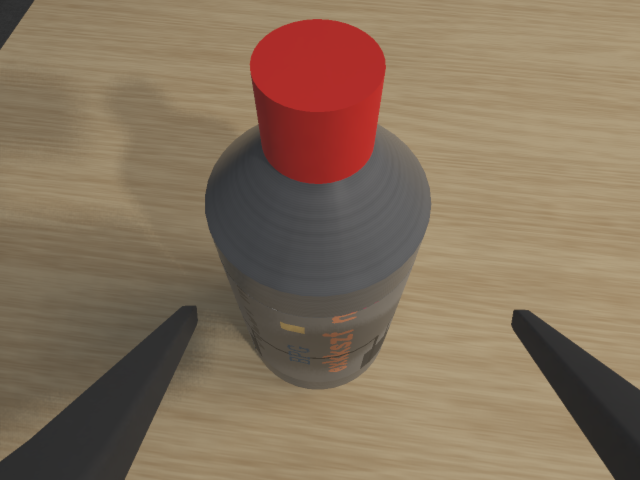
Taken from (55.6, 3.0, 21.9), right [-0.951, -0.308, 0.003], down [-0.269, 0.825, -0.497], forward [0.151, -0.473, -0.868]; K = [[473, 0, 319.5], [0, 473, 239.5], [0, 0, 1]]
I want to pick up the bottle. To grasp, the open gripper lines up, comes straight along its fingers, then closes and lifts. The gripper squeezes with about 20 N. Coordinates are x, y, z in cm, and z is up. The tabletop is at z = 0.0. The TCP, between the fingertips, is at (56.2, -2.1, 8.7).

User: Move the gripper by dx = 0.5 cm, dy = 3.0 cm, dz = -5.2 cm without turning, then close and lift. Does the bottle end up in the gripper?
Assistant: No.

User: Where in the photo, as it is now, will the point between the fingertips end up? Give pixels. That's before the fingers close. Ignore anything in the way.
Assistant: (309, 437)

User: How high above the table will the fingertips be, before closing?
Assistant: 3.4 cm

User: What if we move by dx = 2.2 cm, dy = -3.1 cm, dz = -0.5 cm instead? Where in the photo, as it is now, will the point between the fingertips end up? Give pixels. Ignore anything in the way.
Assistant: (318, 220)

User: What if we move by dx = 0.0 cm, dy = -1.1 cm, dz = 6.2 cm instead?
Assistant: (391, 148)

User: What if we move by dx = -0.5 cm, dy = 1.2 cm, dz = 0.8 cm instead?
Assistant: (360, 352)

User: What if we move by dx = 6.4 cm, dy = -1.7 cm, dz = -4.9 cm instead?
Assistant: (211, 276)

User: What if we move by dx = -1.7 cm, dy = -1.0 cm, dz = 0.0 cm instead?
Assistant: (417, 302)

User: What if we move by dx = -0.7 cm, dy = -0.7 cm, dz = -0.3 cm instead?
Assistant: (383, 304)

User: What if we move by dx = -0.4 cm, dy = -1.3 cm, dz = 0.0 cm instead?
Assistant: (379, 280)
